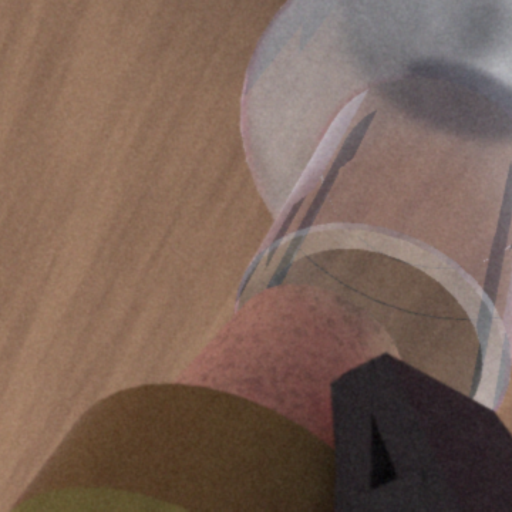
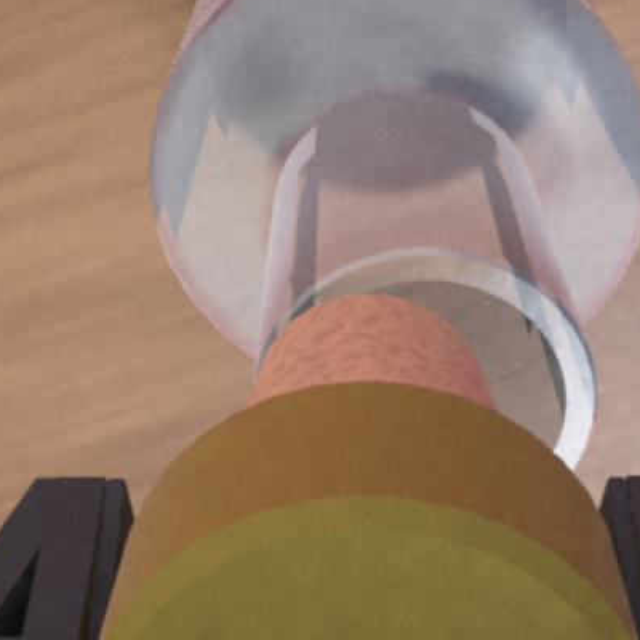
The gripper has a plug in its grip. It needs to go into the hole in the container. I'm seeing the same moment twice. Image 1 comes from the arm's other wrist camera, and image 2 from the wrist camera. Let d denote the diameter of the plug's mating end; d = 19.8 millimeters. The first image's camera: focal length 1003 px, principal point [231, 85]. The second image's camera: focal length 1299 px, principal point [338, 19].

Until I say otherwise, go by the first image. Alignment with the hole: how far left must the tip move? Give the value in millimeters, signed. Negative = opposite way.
-4

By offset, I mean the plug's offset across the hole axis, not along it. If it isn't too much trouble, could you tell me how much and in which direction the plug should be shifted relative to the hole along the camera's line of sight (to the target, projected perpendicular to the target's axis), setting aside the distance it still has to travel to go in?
2 mm toward the camera

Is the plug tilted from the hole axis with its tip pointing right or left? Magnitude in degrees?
2° right

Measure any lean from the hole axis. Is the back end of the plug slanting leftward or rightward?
It slants leftward.
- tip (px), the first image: [315, 360]
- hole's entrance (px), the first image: [365, 346]
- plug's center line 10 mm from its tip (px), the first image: [277, 436]
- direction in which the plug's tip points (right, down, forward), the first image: [0.37, -0.38, 0.84]
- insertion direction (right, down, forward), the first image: [0.33, -0.40, 0.85]
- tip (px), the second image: [370, 397]
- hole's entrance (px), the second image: [425, 406]
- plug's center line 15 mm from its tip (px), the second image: [369, 532]
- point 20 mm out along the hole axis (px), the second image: [447, 606]
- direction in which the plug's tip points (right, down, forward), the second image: [0.03, -0.26, 0.97]
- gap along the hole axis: 2 mm
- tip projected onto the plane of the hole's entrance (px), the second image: [369, 385]
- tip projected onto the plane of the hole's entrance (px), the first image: [319, 349]
